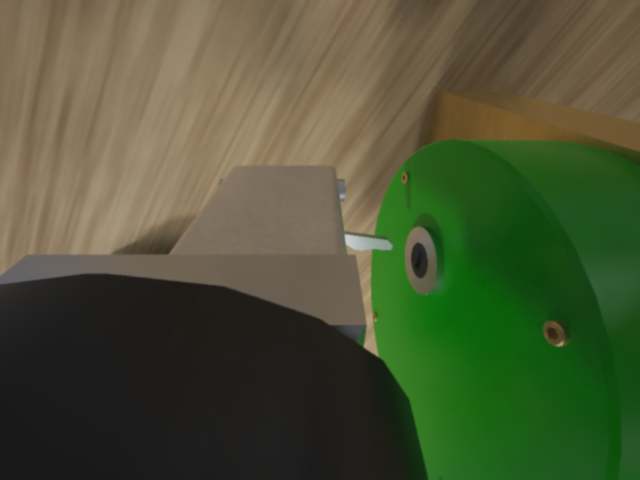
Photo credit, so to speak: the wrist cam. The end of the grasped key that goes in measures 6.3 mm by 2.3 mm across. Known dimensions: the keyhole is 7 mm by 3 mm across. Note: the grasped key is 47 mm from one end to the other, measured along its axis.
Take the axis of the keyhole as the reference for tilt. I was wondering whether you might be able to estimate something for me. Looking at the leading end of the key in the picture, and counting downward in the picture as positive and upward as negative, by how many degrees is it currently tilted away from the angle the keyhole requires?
+8.6°
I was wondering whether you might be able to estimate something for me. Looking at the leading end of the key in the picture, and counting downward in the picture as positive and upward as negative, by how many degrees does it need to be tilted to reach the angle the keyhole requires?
-8.6°
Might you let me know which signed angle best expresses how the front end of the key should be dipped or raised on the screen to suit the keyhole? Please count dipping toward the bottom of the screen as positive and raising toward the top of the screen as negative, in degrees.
-8.6°
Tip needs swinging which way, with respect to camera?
Toward the camera.
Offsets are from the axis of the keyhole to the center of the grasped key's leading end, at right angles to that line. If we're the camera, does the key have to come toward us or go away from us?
toward us
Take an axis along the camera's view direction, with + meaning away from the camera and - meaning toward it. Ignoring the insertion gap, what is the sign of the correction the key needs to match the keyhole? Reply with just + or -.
-
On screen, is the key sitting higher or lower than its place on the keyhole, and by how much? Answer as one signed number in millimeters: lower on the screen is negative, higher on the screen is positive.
+5.6 mm
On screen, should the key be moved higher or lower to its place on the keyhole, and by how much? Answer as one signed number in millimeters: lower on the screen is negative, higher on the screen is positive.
-5.6 mm
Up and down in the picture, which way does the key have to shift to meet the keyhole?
Down
